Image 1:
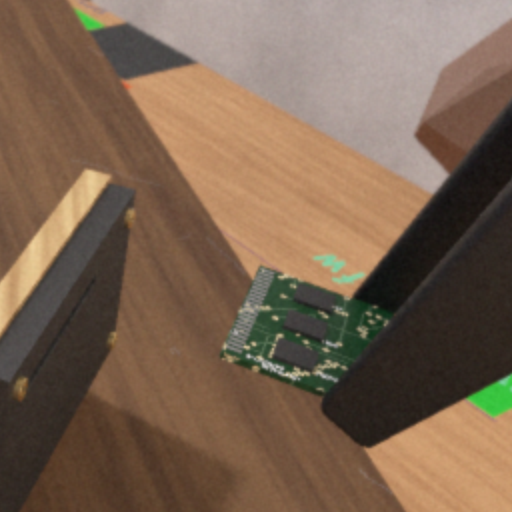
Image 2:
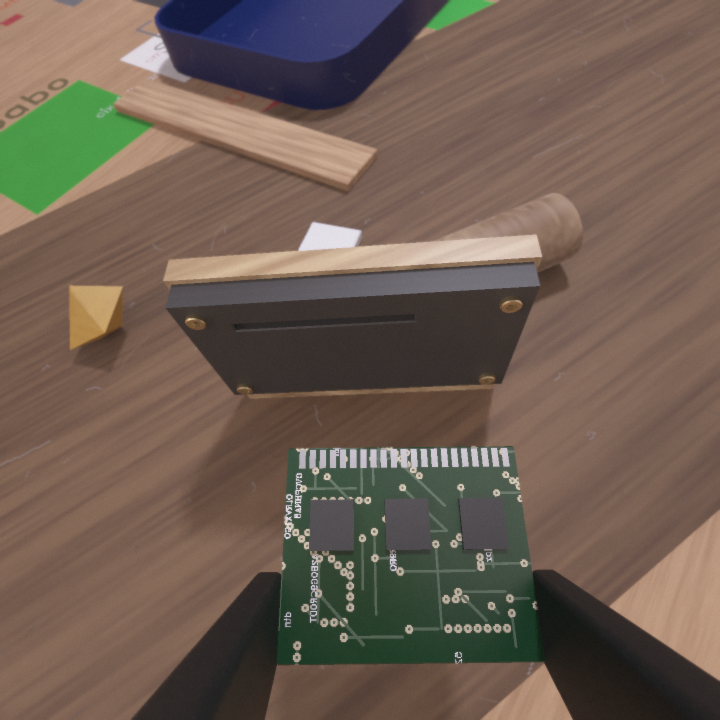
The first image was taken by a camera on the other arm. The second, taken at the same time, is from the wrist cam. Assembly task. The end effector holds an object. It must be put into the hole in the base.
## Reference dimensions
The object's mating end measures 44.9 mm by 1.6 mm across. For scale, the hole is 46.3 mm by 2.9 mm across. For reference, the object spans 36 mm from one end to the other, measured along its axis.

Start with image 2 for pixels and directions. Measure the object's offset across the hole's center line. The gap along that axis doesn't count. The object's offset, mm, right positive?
17.5 mm
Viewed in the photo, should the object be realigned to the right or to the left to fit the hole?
Left
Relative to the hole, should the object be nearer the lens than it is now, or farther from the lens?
Farther
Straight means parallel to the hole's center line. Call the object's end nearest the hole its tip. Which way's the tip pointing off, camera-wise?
Toward the camera.
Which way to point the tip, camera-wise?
Away from the camera.
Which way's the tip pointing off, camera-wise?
Toward the camera.
